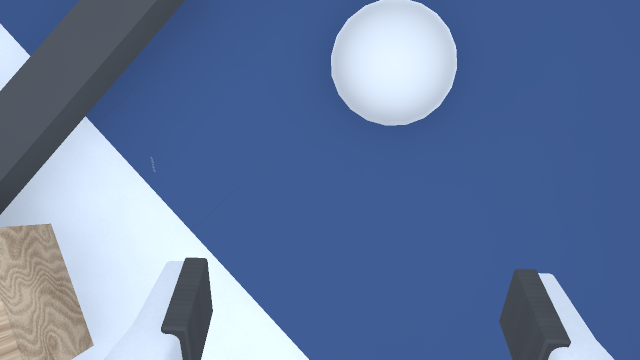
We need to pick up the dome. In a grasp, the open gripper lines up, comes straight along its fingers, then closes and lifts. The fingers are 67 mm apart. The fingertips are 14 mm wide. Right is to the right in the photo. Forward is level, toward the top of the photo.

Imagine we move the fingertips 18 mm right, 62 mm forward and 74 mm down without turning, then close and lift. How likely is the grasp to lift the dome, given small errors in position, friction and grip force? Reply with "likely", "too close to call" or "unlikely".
too close to call
